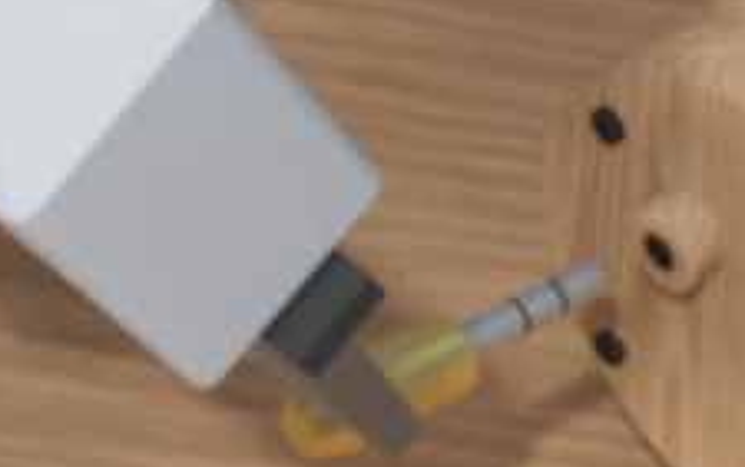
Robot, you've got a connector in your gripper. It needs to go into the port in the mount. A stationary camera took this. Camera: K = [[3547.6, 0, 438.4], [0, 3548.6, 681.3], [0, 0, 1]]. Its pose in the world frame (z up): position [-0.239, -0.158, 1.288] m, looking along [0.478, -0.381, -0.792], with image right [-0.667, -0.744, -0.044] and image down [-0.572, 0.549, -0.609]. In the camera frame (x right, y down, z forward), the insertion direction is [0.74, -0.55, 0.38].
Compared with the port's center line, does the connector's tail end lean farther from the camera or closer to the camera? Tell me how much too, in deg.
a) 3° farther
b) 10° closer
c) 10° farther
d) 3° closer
d

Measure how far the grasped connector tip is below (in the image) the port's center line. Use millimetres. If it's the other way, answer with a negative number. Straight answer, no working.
-2.5

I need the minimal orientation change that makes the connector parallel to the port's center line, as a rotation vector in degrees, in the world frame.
[-6, 0, 3]

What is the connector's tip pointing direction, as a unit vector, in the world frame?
[-0.06, -0.99, -0.11]

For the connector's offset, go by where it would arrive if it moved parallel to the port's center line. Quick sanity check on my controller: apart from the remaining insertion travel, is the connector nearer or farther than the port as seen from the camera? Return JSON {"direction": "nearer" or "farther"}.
{"direction": "farther"}

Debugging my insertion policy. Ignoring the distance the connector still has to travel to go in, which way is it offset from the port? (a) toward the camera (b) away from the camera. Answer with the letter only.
b

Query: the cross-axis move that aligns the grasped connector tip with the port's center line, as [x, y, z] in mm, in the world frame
[-3.0, 0.0, -0.1]

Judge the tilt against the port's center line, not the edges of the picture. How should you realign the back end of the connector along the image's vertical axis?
Tilt it down

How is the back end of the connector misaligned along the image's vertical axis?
Tilted up
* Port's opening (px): (659, 252)
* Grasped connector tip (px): (598, 274)
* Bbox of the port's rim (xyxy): [644, 233, 673, 270]
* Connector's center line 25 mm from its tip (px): (476, 338)
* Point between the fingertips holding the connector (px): (372, 415)
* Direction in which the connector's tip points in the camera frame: [0.78, -0.45, 0.44]
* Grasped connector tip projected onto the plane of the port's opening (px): (645, 242)
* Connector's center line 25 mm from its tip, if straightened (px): (481, 356)
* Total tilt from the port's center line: 7°
